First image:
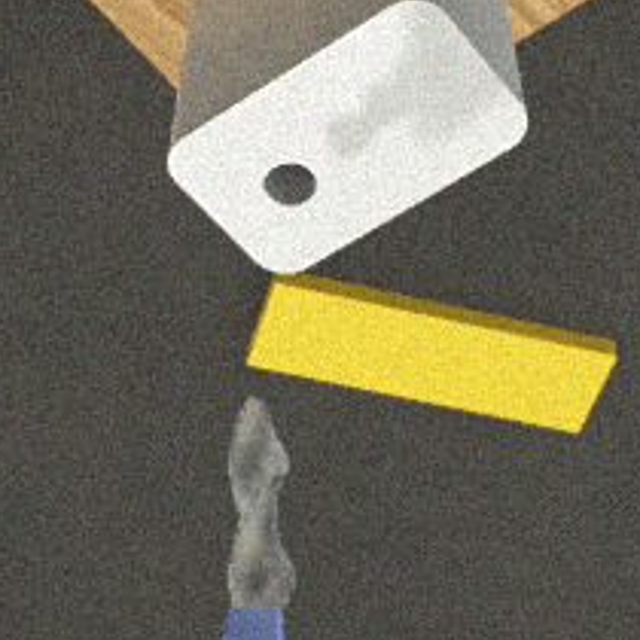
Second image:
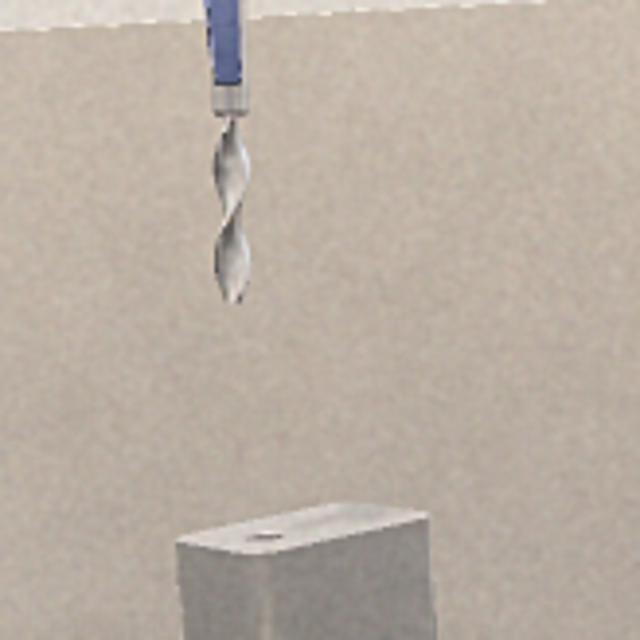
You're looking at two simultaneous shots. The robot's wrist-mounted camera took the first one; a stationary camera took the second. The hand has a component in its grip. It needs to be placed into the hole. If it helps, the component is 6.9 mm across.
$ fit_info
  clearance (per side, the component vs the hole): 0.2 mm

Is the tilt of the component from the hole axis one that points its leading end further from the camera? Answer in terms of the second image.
No
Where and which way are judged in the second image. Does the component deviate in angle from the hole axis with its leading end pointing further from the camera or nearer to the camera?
Nearer
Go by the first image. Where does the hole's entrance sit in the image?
[290, 185]
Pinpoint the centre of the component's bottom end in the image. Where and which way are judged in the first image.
[258, 419]
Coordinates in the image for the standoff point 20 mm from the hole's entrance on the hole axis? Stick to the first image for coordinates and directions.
[287, 280]
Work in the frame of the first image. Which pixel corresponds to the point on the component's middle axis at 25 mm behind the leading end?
[262, 578]
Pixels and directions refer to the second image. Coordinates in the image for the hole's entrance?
[264, 536]
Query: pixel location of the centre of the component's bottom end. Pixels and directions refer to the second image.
[233, 302]
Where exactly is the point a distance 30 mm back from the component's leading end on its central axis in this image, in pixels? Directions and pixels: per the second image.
[230, 140]
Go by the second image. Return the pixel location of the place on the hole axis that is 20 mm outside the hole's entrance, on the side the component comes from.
[256, 431]
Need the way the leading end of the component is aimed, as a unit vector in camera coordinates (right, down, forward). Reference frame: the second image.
[0.01, 1.00, 0.04]
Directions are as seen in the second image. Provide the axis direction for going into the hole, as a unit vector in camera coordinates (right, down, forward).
[0.06, 0.99, 0.15]
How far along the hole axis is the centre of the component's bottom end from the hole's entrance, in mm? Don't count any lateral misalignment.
45 mm
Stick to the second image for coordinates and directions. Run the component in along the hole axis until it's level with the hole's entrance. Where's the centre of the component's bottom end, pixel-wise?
[249, 537]
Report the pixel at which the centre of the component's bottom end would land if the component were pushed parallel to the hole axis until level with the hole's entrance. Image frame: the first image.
[270, 185]
